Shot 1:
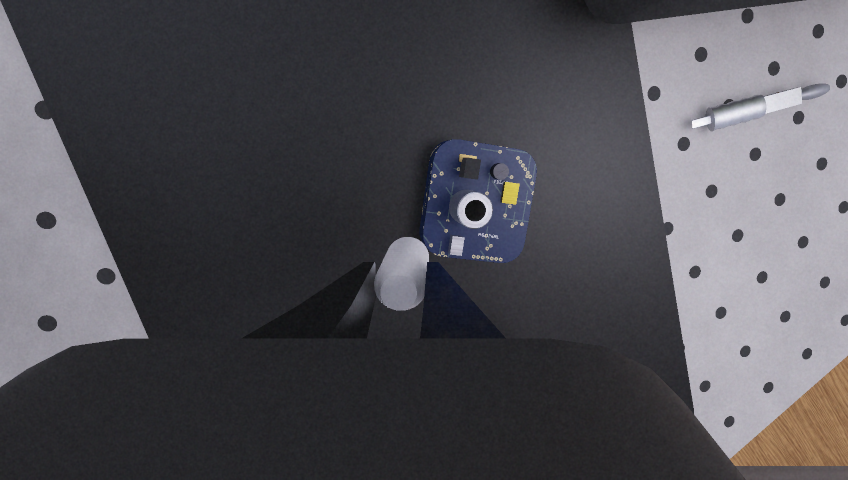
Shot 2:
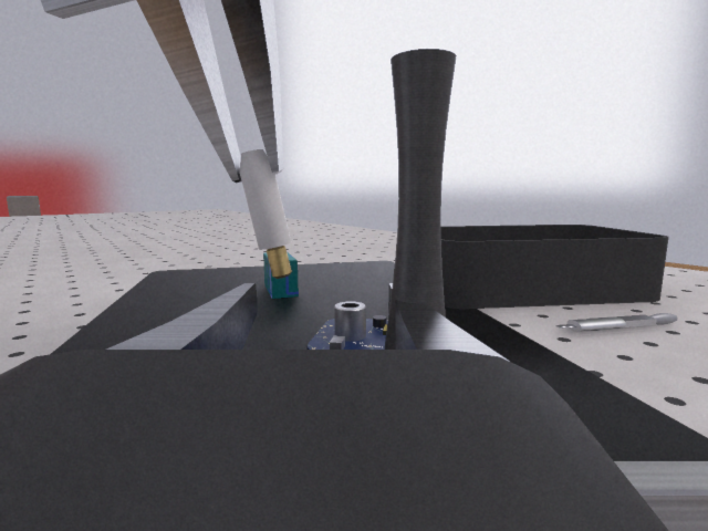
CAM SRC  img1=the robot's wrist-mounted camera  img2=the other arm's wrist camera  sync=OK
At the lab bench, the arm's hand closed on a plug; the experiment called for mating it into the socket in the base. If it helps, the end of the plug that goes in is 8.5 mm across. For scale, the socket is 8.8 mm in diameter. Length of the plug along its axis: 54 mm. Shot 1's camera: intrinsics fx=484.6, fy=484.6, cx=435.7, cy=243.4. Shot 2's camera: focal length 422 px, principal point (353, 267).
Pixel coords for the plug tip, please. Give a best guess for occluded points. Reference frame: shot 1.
(410, 249)
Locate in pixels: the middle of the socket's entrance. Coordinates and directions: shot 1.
(475, 210)
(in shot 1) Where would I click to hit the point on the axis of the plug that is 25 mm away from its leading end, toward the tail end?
(405, 265)
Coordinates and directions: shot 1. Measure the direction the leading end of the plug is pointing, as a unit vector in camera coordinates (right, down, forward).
[0.00, -0.19, 0.98]
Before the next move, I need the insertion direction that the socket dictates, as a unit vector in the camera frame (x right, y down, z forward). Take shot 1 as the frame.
[-0.20, -0.18, 0.96]
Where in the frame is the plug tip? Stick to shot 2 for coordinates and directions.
(282, 276)
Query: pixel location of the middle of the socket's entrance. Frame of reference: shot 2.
(350, 305)
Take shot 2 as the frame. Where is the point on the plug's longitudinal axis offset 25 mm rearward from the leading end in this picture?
(269, 220)
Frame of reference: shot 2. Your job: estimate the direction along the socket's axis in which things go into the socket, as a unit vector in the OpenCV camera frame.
[0.01, 0.98, 0.19]
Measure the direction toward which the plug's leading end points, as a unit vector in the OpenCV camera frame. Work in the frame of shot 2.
[0.20, 0.96, 0.19]
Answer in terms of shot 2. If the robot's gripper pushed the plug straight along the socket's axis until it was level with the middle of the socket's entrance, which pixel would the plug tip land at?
(284, 312)
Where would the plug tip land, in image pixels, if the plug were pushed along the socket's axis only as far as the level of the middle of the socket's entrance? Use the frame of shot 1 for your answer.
(404, 241)
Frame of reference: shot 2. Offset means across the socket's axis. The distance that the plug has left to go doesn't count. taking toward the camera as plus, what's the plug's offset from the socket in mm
+7.5 mm
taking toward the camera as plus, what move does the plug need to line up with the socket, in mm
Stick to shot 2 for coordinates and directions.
-7.5 mm
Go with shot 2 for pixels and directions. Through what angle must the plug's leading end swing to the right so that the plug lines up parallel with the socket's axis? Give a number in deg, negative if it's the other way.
-11.3
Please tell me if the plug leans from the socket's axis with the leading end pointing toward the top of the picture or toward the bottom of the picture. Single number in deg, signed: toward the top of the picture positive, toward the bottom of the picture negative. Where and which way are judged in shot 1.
0.7
